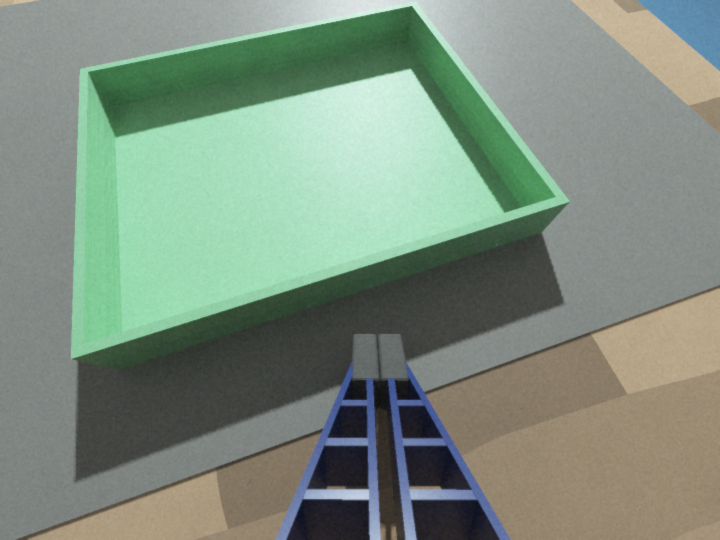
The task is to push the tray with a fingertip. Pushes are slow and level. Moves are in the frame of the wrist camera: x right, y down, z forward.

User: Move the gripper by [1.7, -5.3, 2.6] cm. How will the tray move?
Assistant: It slides, and turns counterclockwise by about 15° (seen from above).
